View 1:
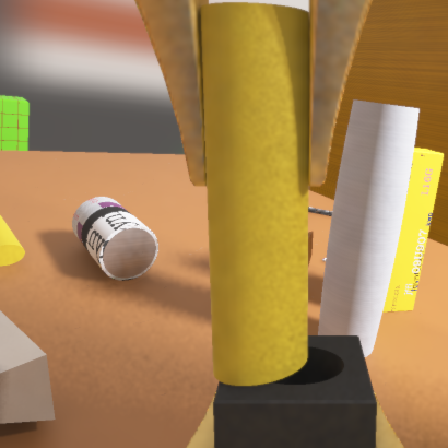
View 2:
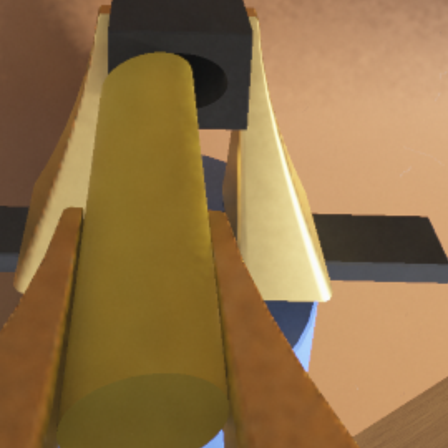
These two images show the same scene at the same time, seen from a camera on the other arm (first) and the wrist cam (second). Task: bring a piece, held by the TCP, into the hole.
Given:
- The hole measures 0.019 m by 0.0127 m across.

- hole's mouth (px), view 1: (295, 363)
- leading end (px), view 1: (261, 362)
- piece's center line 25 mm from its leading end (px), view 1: (260, 238)
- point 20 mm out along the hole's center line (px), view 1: (295, 265)
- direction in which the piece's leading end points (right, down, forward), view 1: [0.00, 0.99, 0.17]
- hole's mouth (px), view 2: (179, 82)
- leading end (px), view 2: (146, 83)
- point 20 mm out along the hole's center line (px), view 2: (183, 147)
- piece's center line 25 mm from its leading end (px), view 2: (145, 168)
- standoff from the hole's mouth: 0 mm
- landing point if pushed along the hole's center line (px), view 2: (146, 82)
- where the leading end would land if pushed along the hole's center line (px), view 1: (261, 364)
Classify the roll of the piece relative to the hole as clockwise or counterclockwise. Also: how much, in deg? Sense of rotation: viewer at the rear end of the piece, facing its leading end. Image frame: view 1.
25 degrees counterclockwise
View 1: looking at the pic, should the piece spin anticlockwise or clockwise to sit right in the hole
clockwise
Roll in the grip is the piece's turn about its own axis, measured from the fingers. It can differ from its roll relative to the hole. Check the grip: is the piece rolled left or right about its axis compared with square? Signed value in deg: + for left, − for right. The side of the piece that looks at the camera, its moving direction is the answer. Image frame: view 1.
-25
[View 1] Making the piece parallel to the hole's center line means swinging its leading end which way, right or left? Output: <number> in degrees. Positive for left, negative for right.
0
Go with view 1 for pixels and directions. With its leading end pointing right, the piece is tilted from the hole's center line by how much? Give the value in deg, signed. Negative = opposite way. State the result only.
0
